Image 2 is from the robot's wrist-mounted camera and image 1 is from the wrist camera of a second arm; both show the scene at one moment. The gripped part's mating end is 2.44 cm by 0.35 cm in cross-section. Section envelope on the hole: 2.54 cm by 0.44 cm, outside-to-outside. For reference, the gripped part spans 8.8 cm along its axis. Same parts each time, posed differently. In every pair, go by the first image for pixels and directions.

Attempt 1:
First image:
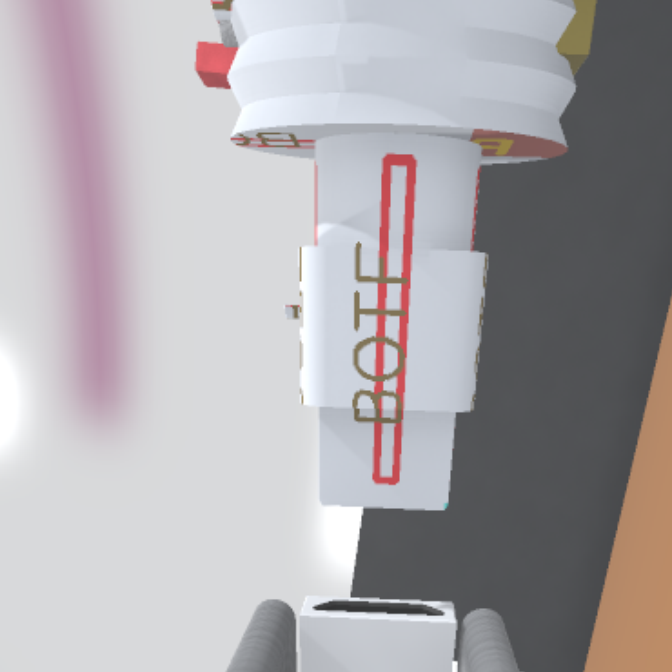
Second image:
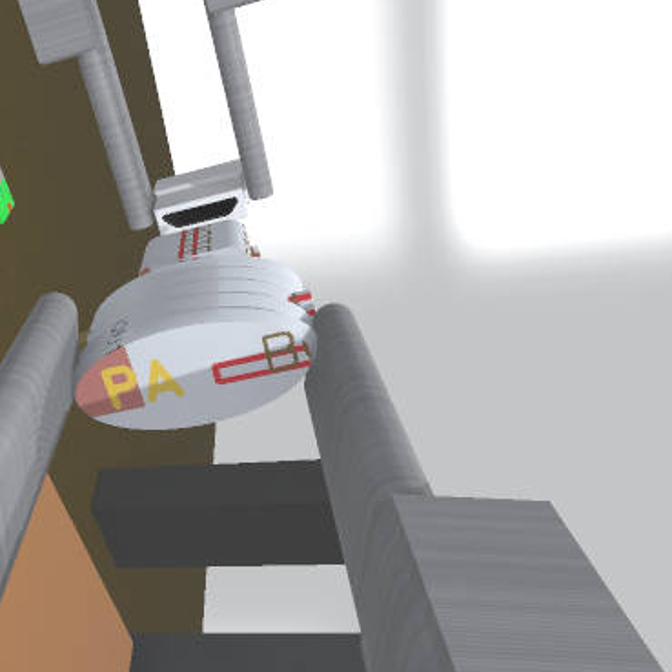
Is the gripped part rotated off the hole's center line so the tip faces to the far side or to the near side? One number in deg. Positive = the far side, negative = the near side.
0

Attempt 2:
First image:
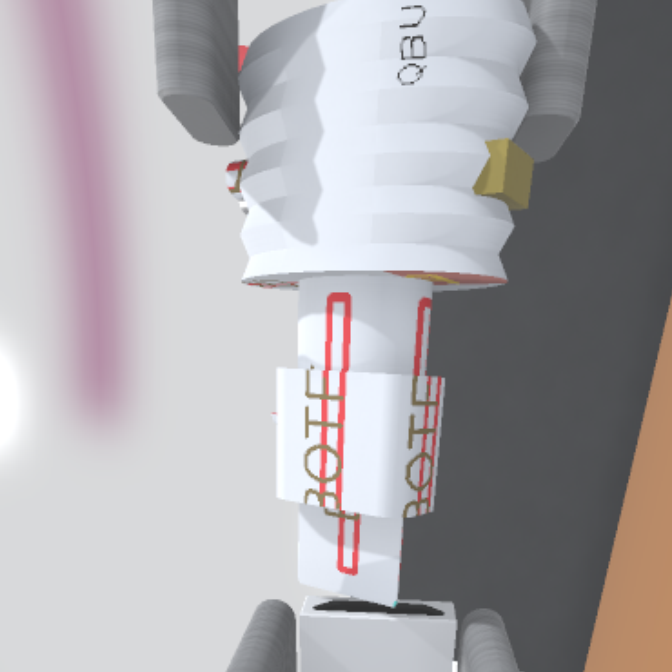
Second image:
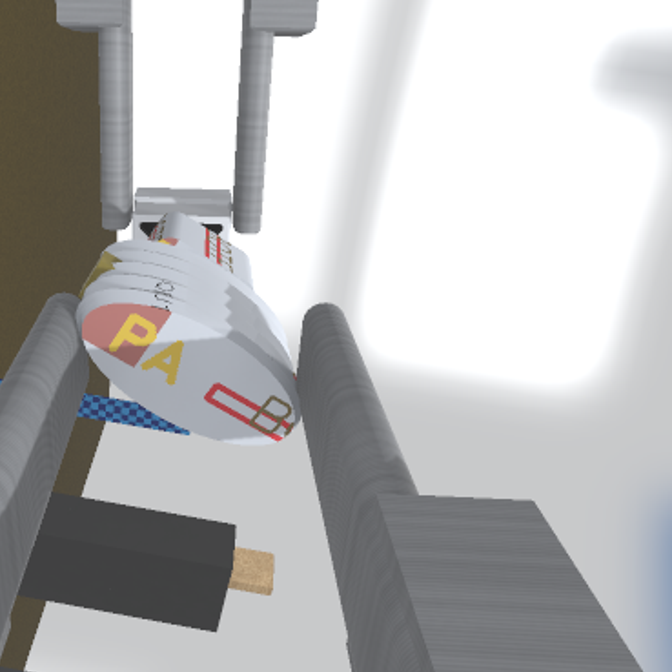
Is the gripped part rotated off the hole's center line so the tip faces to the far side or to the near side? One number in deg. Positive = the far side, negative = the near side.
-4
